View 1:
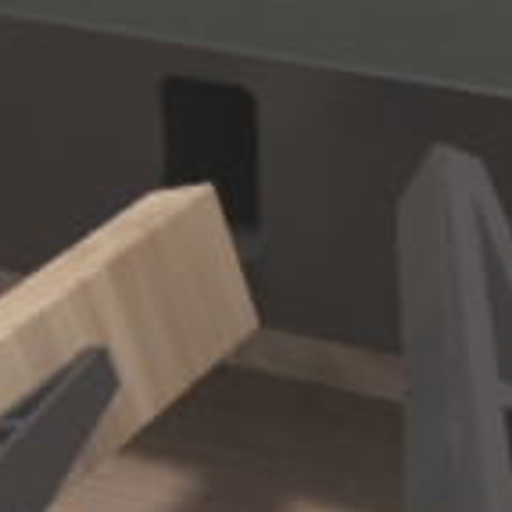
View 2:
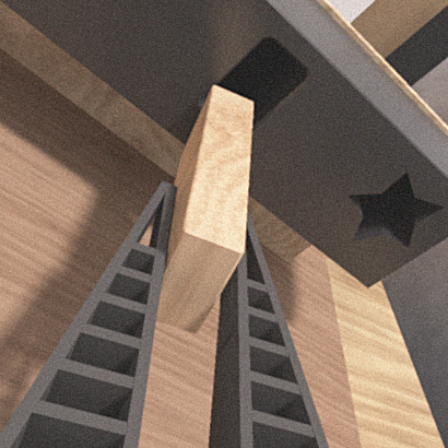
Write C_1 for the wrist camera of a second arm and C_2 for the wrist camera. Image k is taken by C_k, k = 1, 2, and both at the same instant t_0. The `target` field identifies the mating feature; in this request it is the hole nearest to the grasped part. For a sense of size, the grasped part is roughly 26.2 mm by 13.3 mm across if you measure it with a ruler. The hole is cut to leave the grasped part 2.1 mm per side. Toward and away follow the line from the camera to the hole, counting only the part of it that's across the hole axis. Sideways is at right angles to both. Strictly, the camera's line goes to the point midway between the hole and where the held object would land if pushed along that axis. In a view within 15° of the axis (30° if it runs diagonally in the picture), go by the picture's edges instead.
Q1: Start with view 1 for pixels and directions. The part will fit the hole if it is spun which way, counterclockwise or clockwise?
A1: clockwise
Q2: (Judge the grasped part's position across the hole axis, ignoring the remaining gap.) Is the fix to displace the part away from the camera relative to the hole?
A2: No
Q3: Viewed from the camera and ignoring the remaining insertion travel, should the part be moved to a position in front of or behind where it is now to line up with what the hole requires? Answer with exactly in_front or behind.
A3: in_front
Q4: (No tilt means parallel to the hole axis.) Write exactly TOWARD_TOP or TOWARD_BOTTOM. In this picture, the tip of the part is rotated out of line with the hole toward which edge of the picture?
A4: TOWARD_BOTTOM
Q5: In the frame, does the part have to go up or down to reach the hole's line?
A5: It has to go up in the frame.
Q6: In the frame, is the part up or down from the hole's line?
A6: It's down from the line in the frame.
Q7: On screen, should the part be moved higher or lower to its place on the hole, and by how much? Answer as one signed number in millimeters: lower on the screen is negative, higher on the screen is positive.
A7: +11 mm
